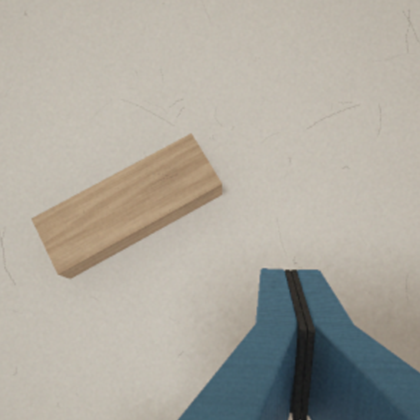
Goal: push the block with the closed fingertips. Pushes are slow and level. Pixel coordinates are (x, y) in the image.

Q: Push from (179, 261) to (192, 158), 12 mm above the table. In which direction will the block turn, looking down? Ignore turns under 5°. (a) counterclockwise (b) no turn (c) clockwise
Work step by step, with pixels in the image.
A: In the image, it goes mostly up.
The center of mass is at (130, 206).
The push's line passes right of the center of mass.
Pushing up, right of the center of mass, turns it counterclockwise.
Answer: a
